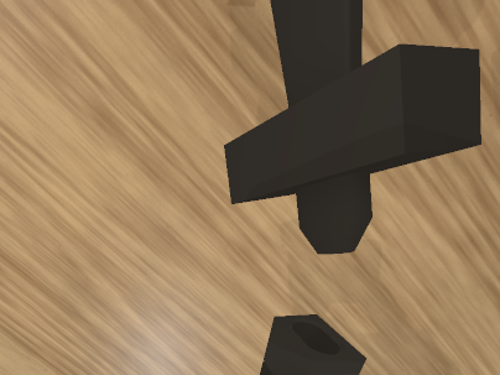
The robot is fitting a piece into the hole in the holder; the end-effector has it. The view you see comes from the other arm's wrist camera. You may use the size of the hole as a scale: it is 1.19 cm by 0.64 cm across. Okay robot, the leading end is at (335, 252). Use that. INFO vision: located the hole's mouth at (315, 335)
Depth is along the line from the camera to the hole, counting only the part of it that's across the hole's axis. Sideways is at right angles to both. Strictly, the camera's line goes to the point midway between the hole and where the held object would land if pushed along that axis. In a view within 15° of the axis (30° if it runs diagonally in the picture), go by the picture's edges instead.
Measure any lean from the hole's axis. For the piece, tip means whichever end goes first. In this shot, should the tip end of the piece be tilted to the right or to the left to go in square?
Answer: It should be tilted to the left.

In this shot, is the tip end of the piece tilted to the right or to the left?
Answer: It's tilted to the right.

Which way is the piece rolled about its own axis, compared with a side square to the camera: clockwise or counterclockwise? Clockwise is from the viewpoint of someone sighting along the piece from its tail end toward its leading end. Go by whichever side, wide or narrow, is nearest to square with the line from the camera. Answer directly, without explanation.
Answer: Clockwise

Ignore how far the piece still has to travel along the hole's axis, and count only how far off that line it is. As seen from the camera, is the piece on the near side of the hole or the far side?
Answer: near

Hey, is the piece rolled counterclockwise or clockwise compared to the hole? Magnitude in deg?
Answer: 23 degrees counterclockwise

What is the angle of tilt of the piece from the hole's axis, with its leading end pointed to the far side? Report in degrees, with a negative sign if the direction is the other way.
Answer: -12

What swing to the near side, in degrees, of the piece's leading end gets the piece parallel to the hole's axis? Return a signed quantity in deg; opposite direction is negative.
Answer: -12

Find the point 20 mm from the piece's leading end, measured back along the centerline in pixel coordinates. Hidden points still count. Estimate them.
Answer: (326, 145)

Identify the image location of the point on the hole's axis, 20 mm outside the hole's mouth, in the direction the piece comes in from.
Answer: (343, 253)

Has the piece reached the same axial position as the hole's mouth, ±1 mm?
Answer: No

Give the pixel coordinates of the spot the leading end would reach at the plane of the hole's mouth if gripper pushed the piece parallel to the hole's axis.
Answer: (307, 336)
